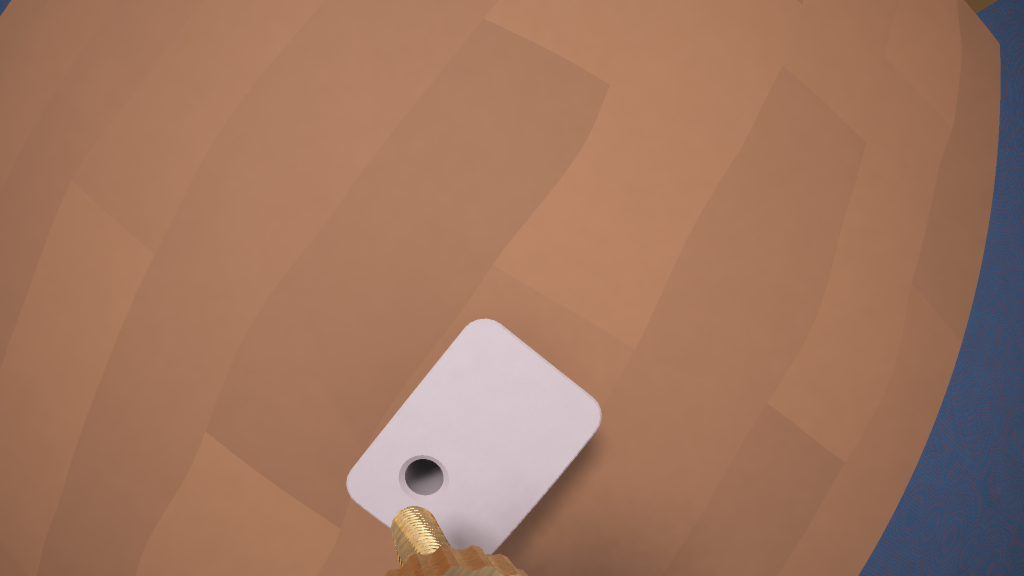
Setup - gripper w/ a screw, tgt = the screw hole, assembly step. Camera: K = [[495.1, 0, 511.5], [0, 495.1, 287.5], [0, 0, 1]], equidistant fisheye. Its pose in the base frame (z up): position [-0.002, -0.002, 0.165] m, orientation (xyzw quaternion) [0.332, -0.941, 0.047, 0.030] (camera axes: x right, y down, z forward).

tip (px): [414, 526]
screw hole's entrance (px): [423, 479]
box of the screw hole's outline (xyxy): [404, 460, 443, 497]
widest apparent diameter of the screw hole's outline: 40 px
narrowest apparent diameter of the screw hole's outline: 36 px
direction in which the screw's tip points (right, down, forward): [-0.31, 0.13, 0.94]
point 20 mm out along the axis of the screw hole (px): [416, 504]
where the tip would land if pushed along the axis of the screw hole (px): [426, 480]
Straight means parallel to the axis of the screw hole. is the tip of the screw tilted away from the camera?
yes
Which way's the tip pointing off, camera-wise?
Away from the camera.
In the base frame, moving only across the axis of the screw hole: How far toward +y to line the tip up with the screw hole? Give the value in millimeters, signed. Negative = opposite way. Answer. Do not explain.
0
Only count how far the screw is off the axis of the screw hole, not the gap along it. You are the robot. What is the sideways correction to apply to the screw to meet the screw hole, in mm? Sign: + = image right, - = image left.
-1 mm
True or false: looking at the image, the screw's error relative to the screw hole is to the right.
True
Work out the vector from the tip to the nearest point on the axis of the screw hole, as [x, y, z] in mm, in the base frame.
[0.7, 0.2, 0.0]
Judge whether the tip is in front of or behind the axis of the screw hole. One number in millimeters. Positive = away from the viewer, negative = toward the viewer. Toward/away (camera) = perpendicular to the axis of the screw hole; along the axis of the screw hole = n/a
0
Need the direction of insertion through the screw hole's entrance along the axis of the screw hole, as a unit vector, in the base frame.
[0.00, 0.00, -1.00]
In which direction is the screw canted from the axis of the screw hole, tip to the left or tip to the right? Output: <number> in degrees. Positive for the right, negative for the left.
-11
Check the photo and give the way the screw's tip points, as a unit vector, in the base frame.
[0.13, 0.19, -0.97]
